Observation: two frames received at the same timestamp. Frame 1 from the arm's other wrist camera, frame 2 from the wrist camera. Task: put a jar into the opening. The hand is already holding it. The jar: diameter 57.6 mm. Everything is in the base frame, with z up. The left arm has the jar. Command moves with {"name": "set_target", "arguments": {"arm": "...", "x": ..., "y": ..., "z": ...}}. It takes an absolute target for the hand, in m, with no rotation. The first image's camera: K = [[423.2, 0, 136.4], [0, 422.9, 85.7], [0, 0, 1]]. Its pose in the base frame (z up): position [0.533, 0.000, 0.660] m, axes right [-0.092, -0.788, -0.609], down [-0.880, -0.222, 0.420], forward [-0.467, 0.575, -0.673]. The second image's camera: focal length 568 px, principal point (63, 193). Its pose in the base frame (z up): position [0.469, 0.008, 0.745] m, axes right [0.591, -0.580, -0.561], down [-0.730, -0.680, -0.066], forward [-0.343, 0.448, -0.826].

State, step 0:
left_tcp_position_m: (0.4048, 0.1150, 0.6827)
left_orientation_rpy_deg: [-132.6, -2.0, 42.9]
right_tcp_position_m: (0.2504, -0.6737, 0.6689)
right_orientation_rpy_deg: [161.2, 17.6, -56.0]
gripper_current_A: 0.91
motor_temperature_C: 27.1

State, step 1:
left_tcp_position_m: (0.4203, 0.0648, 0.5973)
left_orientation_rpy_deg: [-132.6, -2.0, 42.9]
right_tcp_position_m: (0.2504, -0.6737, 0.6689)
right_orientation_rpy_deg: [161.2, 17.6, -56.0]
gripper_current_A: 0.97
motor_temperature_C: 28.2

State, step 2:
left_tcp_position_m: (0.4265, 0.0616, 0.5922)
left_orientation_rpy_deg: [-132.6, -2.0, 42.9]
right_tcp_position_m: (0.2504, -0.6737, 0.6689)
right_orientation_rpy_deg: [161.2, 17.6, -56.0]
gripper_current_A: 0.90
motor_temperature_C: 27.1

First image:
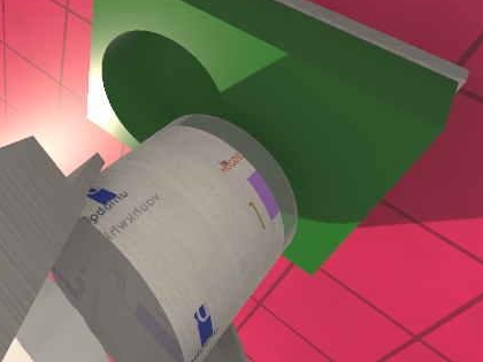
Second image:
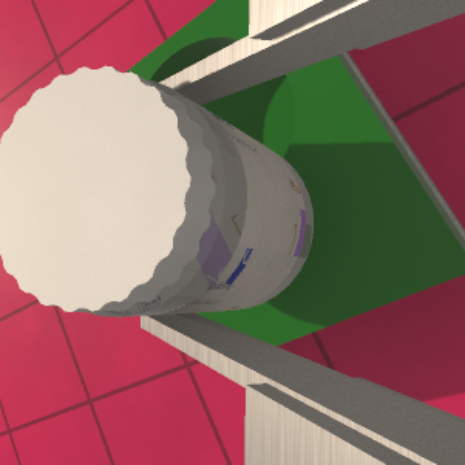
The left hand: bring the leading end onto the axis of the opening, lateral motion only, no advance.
{"name": "set_target", "arguments": {"arm": "left", "x": 0.4465, "y": 0.0952, "z": 0.5928}}
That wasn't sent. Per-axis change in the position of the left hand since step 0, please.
(0.0217, -0.0534, -0.0905)
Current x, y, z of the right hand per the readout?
(0.2504, -0.6737, 0.6689)
